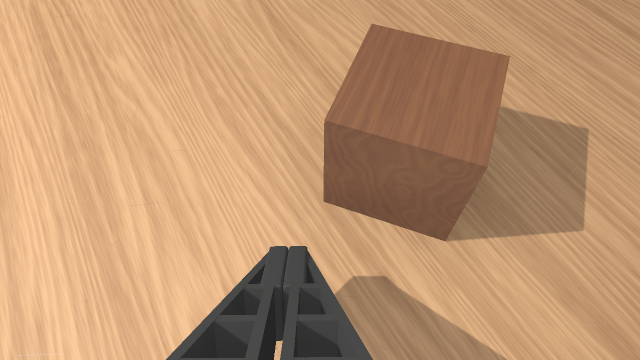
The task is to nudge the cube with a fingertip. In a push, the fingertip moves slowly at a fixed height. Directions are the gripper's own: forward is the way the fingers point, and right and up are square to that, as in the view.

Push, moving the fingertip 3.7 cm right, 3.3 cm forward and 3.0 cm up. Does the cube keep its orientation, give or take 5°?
Yes
